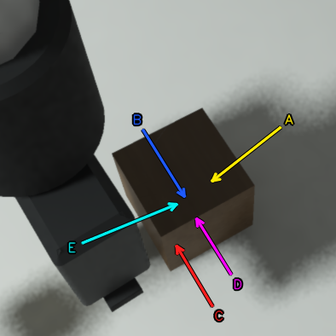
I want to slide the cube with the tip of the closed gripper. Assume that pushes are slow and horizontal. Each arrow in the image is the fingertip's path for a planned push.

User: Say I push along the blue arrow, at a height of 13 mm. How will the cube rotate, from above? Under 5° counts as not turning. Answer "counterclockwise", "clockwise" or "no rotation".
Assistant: no rotation
